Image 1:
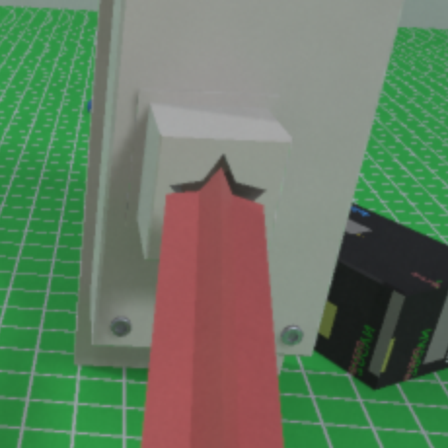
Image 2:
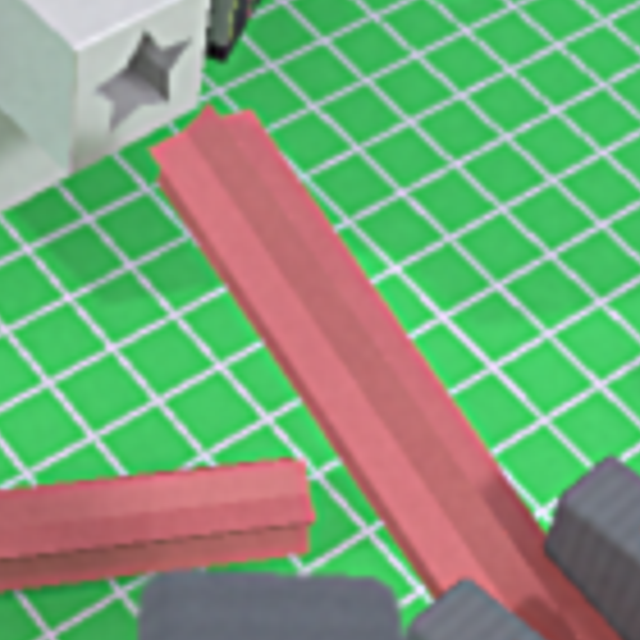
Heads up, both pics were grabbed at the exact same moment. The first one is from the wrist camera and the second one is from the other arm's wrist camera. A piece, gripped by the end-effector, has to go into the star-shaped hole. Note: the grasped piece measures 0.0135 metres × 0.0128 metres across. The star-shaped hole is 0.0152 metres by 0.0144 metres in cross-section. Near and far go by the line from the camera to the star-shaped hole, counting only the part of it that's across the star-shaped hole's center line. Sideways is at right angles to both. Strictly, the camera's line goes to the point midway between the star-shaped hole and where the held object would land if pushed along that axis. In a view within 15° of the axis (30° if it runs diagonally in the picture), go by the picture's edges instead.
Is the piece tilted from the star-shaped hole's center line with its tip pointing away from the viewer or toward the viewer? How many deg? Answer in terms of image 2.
Toward, 4.5°
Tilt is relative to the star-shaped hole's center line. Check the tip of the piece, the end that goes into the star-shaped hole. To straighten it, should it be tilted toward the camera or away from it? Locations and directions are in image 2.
Away from it
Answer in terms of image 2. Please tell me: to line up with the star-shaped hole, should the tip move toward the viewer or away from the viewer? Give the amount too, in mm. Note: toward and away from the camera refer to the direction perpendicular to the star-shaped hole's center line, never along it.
Away, 4.5 mm
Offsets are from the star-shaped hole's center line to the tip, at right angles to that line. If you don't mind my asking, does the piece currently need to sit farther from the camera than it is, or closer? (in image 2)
farther
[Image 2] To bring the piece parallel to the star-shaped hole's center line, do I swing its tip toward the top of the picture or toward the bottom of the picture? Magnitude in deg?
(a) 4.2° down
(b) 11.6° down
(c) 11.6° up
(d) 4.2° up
b
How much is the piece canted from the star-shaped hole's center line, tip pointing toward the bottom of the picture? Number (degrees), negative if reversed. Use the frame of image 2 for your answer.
-11.6
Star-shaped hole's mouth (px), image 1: (215, 203)
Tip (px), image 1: (211, 212)
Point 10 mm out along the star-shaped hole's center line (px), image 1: (226, 226)
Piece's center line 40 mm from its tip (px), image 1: (209, 411)
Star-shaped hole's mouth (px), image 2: (141, 79)
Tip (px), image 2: (196, 140)
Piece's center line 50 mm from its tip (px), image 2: (447, 510)
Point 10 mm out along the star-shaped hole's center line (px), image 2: (196, 130)
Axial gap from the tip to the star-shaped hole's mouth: 13.4 mm
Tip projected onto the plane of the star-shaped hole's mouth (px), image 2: (121, 70)
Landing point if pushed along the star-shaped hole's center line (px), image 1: (198, 181)
